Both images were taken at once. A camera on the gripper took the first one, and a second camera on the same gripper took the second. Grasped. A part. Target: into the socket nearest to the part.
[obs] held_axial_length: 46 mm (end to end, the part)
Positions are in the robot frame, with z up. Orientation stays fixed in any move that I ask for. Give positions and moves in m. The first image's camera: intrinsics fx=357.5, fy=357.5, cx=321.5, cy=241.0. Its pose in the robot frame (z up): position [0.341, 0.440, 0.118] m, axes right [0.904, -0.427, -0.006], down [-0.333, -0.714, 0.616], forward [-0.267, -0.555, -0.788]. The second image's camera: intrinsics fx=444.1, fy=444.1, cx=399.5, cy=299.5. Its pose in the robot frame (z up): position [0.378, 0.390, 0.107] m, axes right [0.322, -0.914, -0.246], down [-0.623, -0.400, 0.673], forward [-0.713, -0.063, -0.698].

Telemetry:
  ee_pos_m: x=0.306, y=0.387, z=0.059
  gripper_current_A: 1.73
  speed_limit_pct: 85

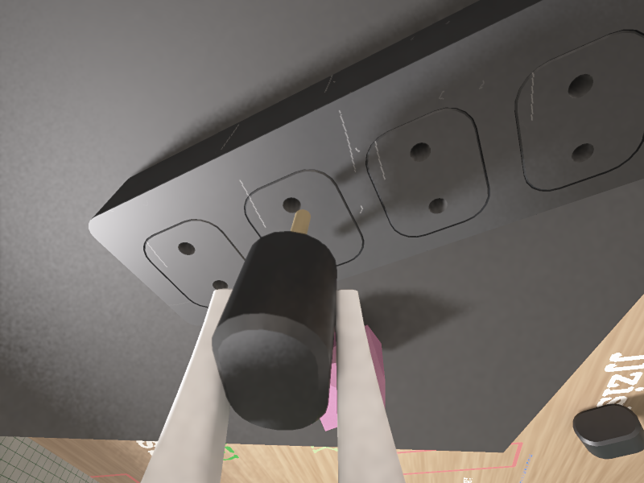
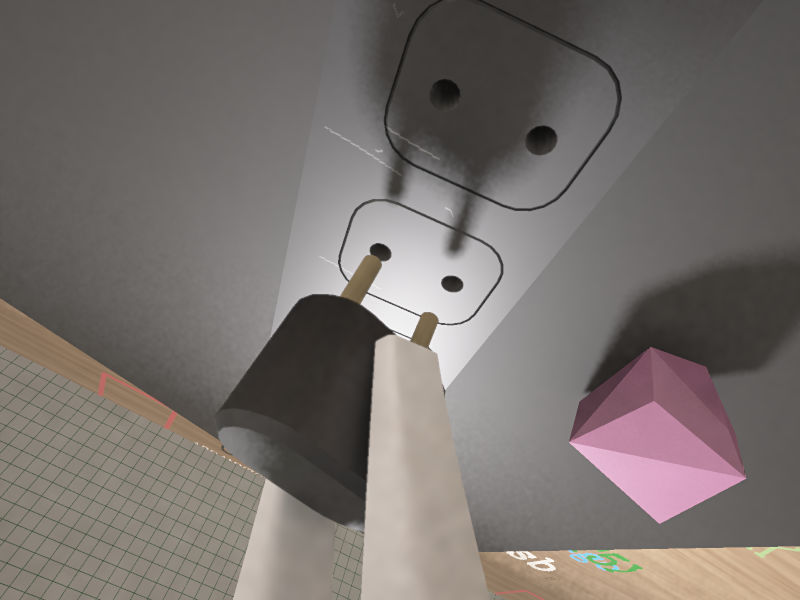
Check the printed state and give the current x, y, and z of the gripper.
x=0.306, y=0.387, z=0.059
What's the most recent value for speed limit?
85%
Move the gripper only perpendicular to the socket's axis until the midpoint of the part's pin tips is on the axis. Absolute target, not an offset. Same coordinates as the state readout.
x=0.306, y=0.386, z=0.059
